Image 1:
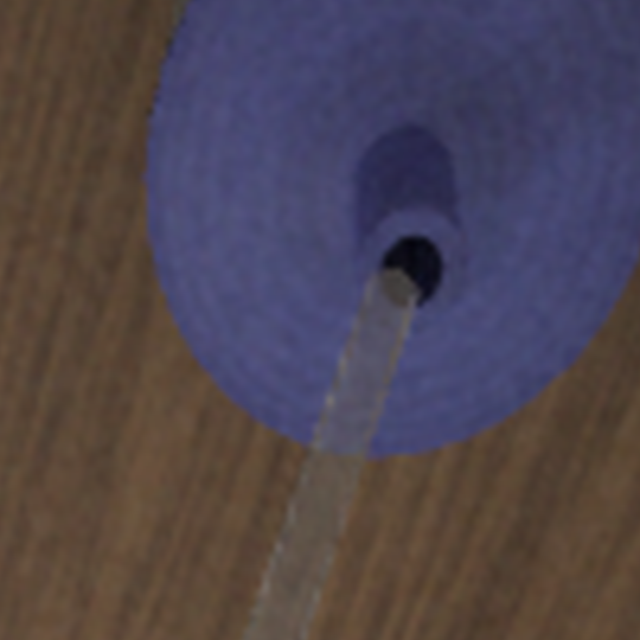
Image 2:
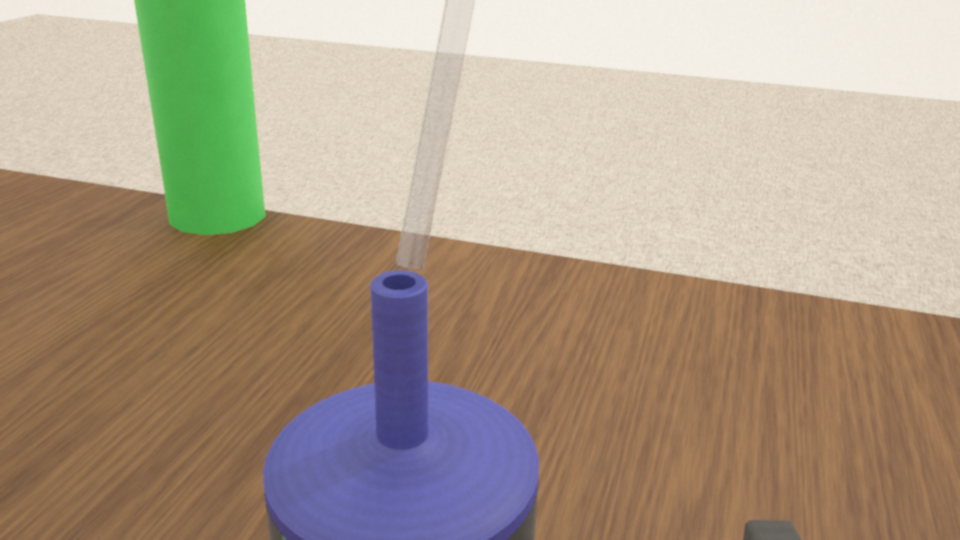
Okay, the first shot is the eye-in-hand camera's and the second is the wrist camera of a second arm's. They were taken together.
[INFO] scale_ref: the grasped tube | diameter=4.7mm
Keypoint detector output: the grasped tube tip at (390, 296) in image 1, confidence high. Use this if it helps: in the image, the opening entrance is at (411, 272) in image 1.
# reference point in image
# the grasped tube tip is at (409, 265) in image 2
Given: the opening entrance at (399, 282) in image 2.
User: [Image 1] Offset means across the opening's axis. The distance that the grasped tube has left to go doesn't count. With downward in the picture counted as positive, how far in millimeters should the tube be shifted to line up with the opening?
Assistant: -1.2 mm
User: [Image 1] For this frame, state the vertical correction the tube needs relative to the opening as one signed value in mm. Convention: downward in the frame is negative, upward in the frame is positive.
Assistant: +1.2 mm
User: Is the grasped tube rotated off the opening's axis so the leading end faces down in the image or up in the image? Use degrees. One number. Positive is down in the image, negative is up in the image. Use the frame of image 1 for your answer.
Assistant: -15.2
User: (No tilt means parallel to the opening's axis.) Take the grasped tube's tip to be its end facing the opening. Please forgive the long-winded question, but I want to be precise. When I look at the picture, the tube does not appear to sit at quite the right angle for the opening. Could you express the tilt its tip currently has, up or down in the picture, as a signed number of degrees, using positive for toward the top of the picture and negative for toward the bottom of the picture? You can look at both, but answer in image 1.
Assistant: +15.2°
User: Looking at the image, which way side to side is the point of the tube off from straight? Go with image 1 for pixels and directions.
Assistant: Right
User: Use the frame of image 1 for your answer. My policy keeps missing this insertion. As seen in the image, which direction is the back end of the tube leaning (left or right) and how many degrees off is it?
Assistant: Left, 9.7 degrees
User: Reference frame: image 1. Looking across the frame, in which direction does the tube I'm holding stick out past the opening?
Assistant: To the left.
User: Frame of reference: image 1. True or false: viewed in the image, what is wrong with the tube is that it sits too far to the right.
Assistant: False
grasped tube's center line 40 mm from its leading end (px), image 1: (295, 578)
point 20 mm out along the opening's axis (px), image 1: (416, 338)
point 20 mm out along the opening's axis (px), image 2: (396, 167)
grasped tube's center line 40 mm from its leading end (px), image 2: (457, 18)
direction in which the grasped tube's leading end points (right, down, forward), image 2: [-0.20, 0.96, 0.20]
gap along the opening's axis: 2.5 mm
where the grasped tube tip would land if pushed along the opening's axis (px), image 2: (409, 279)
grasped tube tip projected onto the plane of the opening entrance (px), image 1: (390, 288)
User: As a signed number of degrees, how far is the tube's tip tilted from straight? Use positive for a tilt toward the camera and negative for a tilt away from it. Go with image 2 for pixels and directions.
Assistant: +14.1°
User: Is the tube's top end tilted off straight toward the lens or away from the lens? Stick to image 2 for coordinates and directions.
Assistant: Away from the lens, 14.1 degrees.
